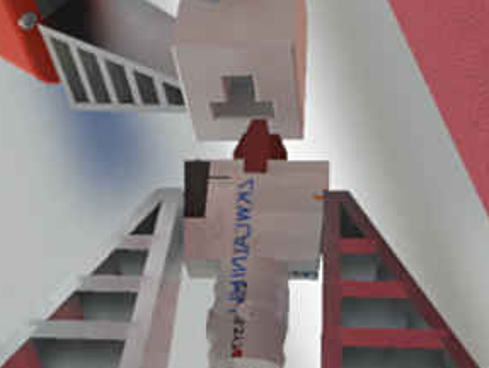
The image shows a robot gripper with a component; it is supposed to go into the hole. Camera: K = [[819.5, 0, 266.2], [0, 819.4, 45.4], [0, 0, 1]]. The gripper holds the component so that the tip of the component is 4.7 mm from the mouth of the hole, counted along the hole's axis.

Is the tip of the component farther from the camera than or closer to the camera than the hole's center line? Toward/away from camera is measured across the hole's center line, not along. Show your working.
Tip at (260, 129), hole at (241, 98)
Gap along the axis ≈ 4.7 mm
Pushed straight in, it lands at (261, 112)
Its miss has a component of 11.8 px farther from the camera
Scale that way ≈ 3.1 px/mm
Offset = 11.8 / 3.1 = 3.8 mm
Final answer: Farther
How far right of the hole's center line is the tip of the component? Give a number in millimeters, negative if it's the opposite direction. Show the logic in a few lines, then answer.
Tip at (260, 129), hole at (241, 98)
Gap along the axis ≈ 4.7 mm
Pushed straight in, it lands at (261, 112)
Its miss has a component of 21.7 px right
Scale that way ≈ 4.74 px/mm
Offset = 21.7 / 4.74 = 4.6 mm
Final answer: 4.6
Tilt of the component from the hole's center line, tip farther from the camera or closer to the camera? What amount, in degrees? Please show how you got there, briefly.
Tip at (260, 129)
30 mm back along its center line: (252, 265)
If it were straight, that would be at (250, 257)
The difference has a component of 8.5 px farther from the camera
At about 2.82 px/mm, that's 8.5 / 2.82 = 3.0 mm
Its back end leans asin(3.0 / 30) = 6° that way, so its tip points closer to the camera
Final answer: Closer, 6°
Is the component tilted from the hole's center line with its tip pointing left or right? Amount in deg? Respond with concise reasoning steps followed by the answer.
Tip at (260, 129)
30 mm back along its center line: (252, 265)
If it were straight, that would be at (250, 257)
The difference has a component of 2.9 px right
At about 5.43 px/mm, that's 2.9 / 5.43 = 0.5 mm
Its back end leans asin(0.5 / 30) = 1° that way, so its tip points left
Final answer: Left, 1°
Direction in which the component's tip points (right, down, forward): [0.05, -0.77, 0.63]
